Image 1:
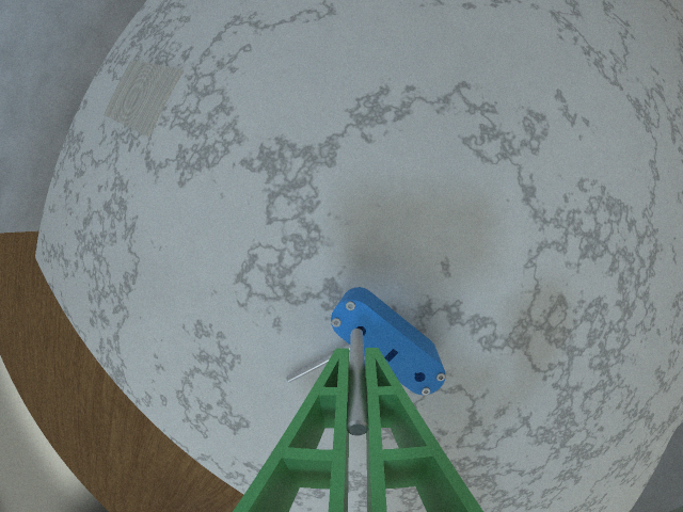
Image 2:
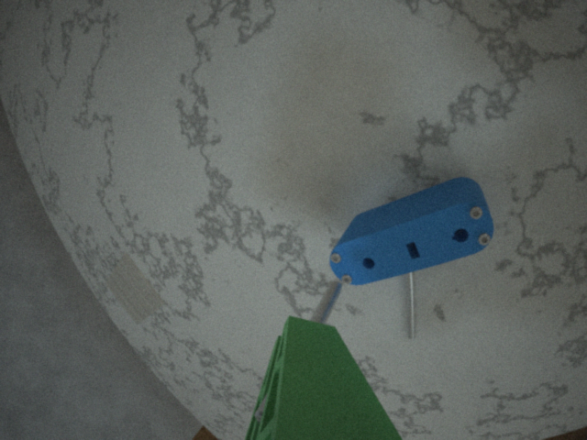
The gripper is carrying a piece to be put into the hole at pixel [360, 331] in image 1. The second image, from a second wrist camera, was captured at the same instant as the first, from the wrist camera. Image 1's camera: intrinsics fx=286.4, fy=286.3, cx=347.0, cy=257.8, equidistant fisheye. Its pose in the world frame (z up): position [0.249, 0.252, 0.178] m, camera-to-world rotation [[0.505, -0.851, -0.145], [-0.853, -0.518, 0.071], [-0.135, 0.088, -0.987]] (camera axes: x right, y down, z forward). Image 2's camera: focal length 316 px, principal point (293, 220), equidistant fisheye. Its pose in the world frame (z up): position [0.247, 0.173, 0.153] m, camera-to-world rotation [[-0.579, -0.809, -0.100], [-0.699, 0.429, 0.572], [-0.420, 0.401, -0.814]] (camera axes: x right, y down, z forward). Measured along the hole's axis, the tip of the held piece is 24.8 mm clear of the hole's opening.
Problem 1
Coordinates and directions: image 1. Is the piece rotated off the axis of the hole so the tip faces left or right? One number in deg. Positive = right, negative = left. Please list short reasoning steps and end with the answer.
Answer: Tip at (356, 333)
50 mm back along its center line: (357, 398)
If it were straight, that would be at (337, 393)
The difference has a component of 20.2 px right
At about 3.62 px/mm, that's 20.2 / 3.62 = 5.6 mm
Its back end leans asin(5.6 / 50) = 6° that way, so its tip points left
Final answer: -6

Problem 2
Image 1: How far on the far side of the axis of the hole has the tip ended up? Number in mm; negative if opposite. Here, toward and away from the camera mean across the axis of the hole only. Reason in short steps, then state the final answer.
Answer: Image 1: tip at (356, 333), hole at (360, 331)
Image 2: tip at (336, 286), hole at (368, 263)
Let g be the gap along the axis, d the offset away from image 1's camera, and s the offset to the right in image 1
s ≈ -1.4 mm
In image 1 it looks 1.3 mm out along the axis: 0.35 g + 0.94 d + 0.01 s = 1.3
In image 2 it looks 12.7 mm out along the axis: 0.56 g + 0.3 d - 0.77 s = 12.7
Solving: g = 25.0 mm, d = -7.9 mm
Final answer: -7.9
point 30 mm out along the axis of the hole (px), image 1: (354, 354)
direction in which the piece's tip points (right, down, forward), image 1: [0.03, -0.12, 0.99]
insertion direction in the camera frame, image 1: [0.14, -0.09, 0.99]
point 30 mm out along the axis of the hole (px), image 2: (349, 305)
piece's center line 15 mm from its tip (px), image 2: (325, 308)
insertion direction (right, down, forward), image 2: [0.42, -0.40, 0.81]
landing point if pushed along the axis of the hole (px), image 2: (353, 254)
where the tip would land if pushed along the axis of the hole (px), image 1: (361, 317)

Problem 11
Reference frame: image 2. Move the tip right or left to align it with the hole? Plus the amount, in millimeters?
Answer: 7.8 mm right
